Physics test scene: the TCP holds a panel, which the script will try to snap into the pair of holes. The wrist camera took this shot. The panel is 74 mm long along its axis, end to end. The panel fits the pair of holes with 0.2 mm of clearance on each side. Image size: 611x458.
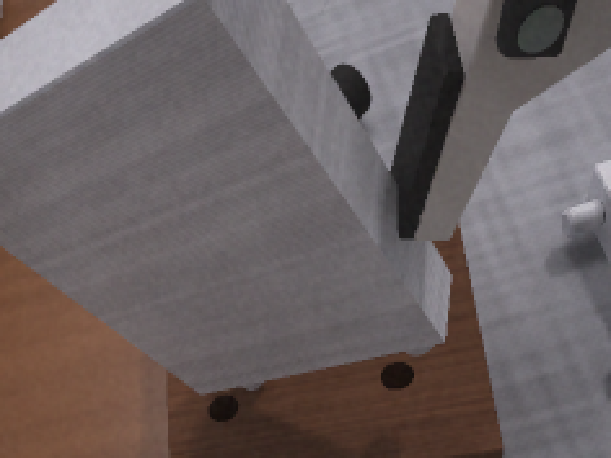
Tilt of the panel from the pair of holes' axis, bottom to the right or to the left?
Right
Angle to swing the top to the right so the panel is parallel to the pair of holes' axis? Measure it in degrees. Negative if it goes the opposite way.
+23
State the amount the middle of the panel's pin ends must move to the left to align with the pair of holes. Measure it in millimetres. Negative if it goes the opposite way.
+5.5
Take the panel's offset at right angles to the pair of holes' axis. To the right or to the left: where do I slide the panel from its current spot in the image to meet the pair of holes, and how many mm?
To the left, 5.5 mm
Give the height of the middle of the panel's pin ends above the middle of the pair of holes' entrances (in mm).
7.1 mm
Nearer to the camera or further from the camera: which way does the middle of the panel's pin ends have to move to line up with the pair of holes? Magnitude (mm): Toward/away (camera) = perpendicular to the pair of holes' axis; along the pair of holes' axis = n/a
Nearer, 0.4 mm
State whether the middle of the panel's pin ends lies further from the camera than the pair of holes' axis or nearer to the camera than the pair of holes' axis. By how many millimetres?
Further, 0.4 mm
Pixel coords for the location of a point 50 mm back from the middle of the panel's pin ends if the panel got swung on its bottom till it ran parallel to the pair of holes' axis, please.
[301, 109]
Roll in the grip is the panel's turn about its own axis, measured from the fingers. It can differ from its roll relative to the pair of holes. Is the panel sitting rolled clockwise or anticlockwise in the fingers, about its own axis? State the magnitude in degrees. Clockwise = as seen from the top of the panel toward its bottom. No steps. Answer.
Clockwise, 12°
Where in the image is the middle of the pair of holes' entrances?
[308, 392]
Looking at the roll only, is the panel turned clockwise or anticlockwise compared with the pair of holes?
Clockwise
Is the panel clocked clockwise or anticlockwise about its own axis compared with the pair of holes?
Clockwise
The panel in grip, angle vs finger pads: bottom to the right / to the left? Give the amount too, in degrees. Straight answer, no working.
Right, 37°
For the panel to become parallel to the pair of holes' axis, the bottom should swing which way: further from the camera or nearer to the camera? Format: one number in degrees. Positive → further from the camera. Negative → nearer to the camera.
-3
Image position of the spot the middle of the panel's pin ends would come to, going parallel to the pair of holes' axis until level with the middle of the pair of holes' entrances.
[336, 384]
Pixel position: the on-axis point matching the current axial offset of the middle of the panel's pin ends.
[303, 369]
